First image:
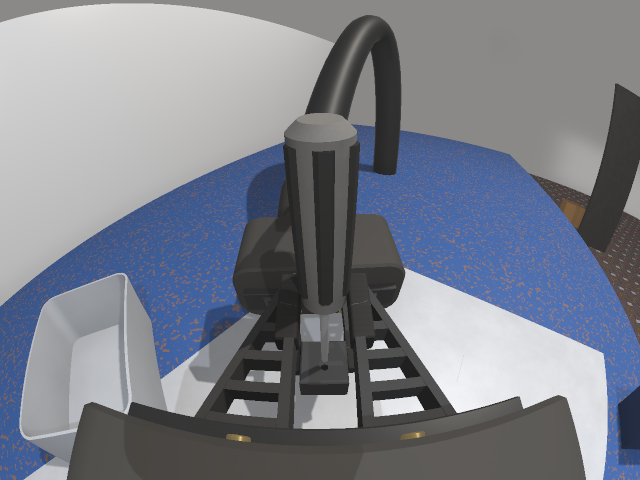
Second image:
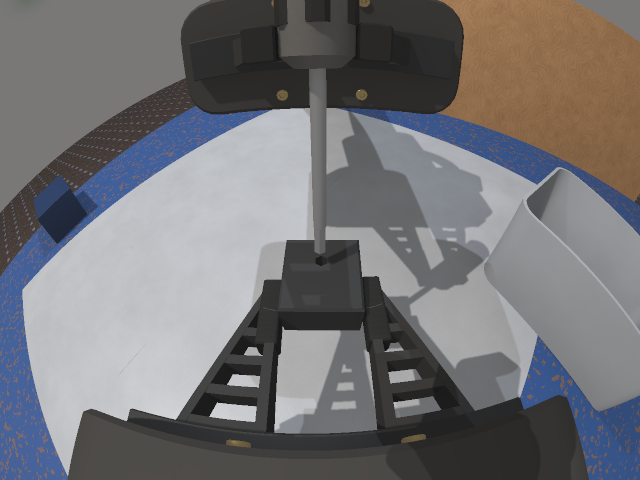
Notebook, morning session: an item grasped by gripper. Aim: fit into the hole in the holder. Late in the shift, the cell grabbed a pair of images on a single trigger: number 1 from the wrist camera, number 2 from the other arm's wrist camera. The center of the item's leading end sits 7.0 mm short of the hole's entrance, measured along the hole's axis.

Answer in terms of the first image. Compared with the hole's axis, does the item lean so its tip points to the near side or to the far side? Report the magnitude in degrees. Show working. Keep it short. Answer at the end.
If it were straight, the item would be seen about 32° from end-on
It's seen about 24° from end-on
Its back end leans 32 - 24 = 8° to the near side, so its tip points to the far side
=> far side, 8 degrees
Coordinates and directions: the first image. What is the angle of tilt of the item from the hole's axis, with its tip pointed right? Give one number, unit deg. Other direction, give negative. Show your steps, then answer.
Tip at (324, 359)
50 mm back along its center line: (324, 308)
If it were straight, that would be at (325, 295)
The difference has a component of 1.5 px left
At about 2.48 px/mm, that's 1.5 / 2.48 = 0.6 mm
Its back end leans asin(0.6 / 50) = 1° that way, so its tip points right
=> +1
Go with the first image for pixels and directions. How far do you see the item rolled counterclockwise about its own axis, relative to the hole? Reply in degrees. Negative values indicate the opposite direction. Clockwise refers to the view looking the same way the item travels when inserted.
-4
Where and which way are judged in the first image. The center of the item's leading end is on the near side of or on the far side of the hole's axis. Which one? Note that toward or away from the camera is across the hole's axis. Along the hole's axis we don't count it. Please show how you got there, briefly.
The first image: tip at (324, 359), hole at (324, 367)
The second image: tip at (320, 250), hole at (321, 260)
Let g be the gap along the axis, d the offset away from the first image's camera, and s the offset to the right in the first image
s ≈ 0.1 mm
In the first image it looks 4.5 mm out along the axis: 0.5 g + 0.87 d = 4.5
In the second image it looks 3.3 mm out along the axis: 0.61 g - 0.79 d + 0.06 s = 3.3
Solving: g = 6.9 mm, d = 1.2 mm
=> far side
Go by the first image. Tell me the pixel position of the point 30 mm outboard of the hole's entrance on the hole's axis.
(325, 336)
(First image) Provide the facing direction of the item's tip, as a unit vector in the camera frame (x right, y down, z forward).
[0.03, 0.74, 0.67]
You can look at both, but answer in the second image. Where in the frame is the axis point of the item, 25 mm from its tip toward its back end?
(319, 181)
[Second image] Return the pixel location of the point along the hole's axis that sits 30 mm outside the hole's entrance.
(318, 191)
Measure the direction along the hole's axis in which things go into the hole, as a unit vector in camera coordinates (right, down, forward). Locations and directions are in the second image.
[0.04, 0.65, 0.76]
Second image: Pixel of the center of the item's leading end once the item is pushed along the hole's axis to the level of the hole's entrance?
(320, 263)
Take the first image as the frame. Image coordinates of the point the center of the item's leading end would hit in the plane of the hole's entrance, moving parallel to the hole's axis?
(324, 365)
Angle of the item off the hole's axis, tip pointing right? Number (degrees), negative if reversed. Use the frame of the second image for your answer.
-1
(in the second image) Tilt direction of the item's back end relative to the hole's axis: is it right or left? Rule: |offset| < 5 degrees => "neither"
neither
